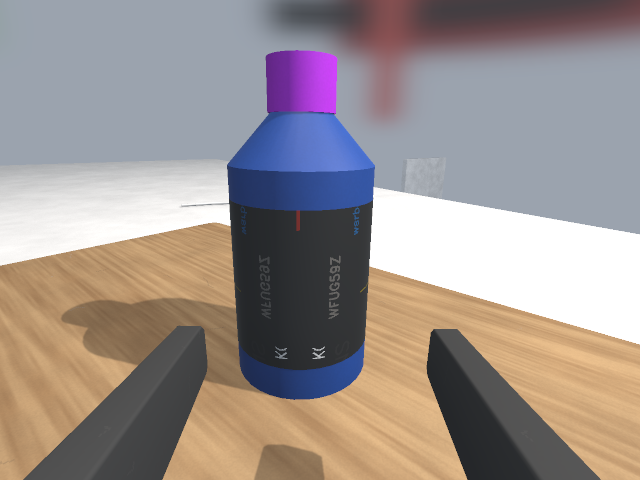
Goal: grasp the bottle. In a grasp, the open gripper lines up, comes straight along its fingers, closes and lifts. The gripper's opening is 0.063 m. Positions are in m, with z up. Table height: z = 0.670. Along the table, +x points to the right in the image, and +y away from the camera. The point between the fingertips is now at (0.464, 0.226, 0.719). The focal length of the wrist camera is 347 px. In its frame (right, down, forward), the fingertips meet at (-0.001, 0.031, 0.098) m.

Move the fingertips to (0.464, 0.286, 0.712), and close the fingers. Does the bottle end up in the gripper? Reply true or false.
false
